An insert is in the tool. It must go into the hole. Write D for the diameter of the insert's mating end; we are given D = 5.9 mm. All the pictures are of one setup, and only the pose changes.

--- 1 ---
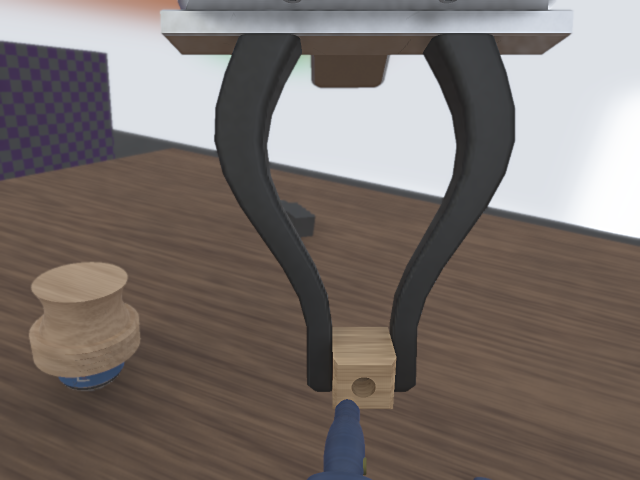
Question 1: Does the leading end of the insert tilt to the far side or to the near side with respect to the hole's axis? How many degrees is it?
far side, 1 degree

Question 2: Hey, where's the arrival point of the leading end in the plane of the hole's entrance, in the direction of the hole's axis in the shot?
(346, 388)

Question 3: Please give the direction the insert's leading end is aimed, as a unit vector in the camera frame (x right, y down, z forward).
[0.10, -0.33, 0.94]

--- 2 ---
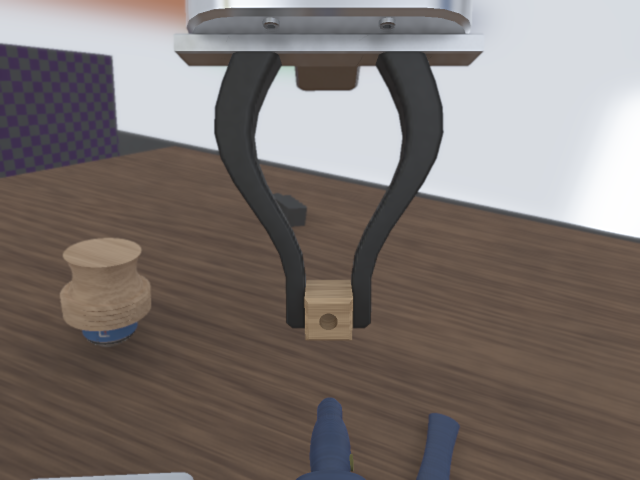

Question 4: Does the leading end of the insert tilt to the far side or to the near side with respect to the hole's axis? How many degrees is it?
0 degrees

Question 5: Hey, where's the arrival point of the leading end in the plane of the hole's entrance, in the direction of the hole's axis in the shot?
(328, 321)

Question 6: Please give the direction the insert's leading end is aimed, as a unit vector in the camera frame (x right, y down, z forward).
[0.00, -0.33, 0.94]
